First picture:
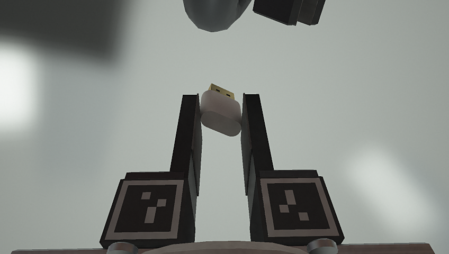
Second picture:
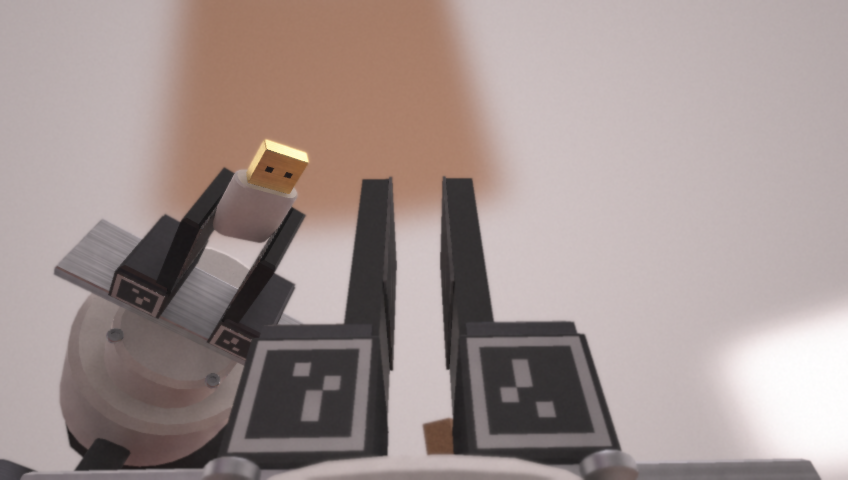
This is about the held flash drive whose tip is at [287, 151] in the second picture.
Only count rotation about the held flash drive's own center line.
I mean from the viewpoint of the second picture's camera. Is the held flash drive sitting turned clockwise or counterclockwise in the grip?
counterclockwise
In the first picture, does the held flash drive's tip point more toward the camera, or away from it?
away
